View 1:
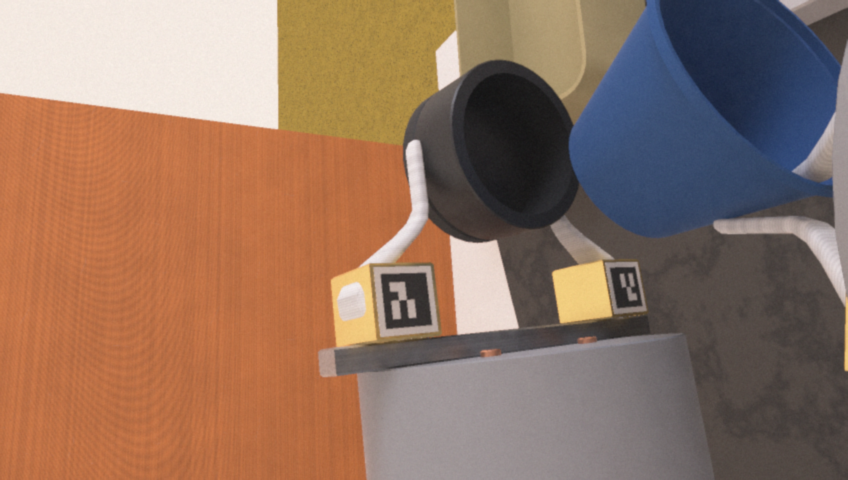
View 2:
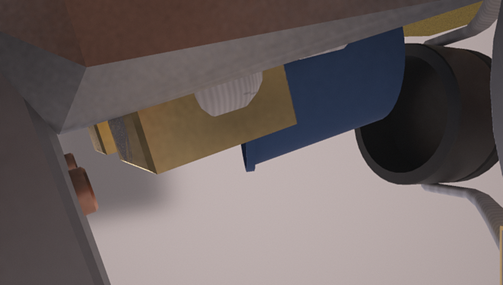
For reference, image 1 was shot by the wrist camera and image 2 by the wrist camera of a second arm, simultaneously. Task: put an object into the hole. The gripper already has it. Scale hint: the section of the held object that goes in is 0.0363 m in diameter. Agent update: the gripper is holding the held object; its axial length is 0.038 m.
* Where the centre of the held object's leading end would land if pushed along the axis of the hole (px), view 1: (566, 191)
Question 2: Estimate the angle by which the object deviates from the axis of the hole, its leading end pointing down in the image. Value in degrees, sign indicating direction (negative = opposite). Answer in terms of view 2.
-10.0
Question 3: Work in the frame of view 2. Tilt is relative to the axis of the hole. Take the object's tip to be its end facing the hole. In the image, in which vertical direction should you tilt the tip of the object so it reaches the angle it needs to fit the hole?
Down
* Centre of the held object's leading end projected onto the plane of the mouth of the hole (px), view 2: (427, 61)
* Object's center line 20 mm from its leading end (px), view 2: (300, 63)
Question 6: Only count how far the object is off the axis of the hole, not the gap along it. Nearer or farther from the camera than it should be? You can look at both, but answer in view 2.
nearer
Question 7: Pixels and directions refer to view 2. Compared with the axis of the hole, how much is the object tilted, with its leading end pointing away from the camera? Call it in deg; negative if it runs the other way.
-14.4
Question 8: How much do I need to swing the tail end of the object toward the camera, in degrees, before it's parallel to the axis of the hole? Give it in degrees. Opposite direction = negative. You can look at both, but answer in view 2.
14.4
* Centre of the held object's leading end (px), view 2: (370, 55)
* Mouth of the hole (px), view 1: (521, 142)
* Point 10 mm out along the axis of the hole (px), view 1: (549, 130)
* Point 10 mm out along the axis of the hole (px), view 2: (371, 114)
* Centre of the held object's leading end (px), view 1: (630, 171)
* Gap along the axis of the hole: 21 mm
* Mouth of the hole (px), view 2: (396, 114)
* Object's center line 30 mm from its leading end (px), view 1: (733, 94)
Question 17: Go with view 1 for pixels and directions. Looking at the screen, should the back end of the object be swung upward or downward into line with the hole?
downward
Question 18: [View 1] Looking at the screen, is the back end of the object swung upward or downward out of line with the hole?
upward
